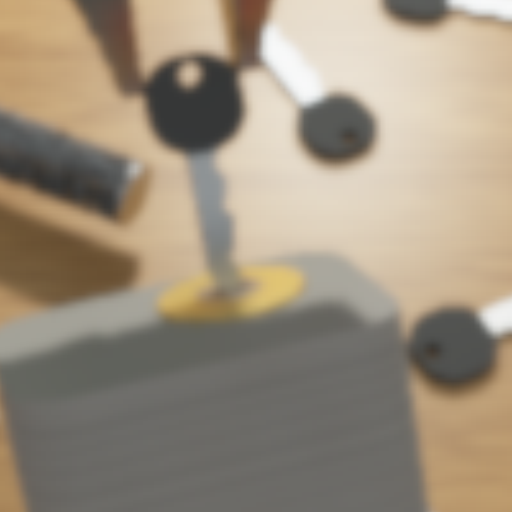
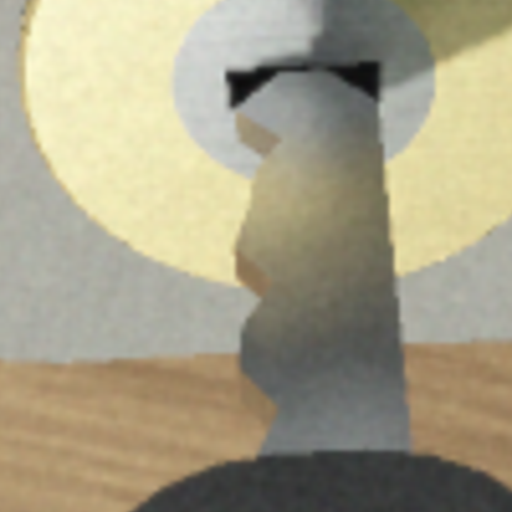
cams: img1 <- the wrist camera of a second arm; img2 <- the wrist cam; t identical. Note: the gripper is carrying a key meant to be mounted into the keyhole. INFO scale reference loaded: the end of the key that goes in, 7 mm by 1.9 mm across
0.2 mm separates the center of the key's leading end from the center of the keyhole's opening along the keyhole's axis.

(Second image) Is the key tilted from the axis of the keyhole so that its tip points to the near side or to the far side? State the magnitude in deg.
0 degrees
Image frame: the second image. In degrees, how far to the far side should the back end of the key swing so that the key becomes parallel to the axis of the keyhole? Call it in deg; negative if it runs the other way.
0
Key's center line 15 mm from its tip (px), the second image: [313, 282]
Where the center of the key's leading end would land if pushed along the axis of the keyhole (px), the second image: [303, 84]
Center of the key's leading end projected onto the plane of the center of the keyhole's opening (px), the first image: [229, 289]
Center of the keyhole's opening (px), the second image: [303, 84]
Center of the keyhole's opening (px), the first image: [229, 289]
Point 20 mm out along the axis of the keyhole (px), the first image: [210, 187]
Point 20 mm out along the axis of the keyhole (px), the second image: [316, 358]
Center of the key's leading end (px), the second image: [303, 86]
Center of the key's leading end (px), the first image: [229, 288]
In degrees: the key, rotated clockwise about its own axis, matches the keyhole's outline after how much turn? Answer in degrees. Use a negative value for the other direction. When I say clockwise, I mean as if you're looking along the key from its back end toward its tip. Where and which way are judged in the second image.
0
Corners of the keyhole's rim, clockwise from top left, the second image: [225, 68], [380, 61], [381, 101], [228, 109]
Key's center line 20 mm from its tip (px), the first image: [210, 186]
